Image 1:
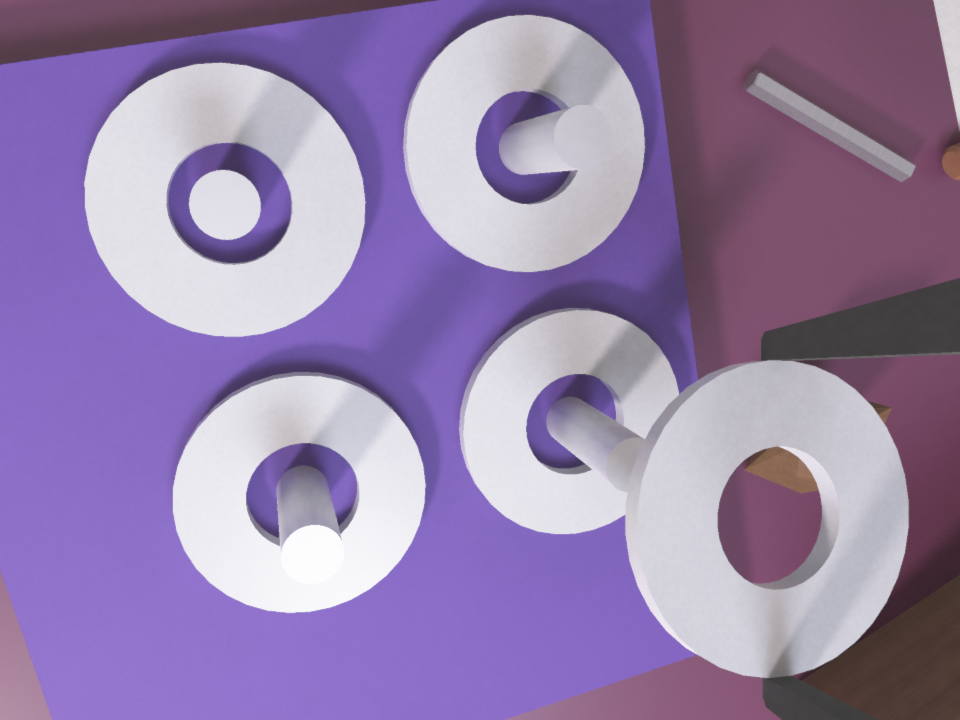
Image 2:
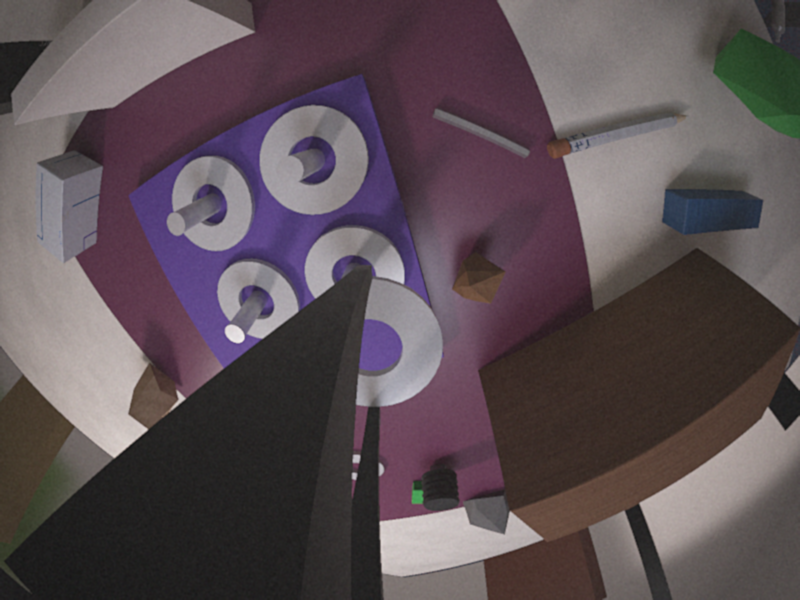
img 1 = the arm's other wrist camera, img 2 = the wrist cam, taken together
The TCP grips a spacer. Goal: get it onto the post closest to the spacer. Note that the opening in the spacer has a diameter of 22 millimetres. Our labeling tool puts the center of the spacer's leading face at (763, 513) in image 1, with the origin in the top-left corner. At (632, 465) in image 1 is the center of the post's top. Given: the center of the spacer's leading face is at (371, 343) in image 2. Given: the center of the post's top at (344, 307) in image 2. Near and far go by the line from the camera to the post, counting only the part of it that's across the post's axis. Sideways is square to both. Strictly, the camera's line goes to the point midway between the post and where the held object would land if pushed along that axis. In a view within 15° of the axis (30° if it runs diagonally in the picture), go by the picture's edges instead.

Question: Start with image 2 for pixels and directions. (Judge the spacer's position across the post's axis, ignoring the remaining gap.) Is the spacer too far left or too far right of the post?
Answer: right

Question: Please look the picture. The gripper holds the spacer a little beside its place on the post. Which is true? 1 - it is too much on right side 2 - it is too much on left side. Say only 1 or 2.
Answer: 1

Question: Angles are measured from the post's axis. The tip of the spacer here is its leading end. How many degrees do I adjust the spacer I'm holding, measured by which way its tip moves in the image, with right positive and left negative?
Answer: -2°

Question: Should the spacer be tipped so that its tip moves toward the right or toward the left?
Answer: Its tip should move toward the left.

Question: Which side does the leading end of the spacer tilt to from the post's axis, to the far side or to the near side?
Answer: far side
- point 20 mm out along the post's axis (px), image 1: (686, 503)
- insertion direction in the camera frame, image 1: [-0.25, -0.18, 0.95]
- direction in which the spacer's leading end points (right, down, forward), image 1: [-0.28, 0.03, 0.96]
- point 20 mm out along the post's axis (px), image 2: (335, 337)
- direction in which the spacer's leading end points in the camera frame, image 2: [-0.01, -0.32, 0.95]
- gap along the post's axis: 21.6 mm
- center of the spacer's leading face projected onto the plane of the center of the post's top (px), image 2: (375, 310)
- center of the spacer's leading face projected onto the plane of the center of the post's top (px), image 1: (696, 471)

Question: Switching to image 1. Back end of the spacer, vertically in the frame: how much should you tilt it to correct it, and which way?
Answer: 11°, down

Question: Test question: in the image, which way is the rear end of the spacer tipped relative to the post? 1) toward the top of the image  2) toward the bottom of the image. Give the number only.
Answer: 1
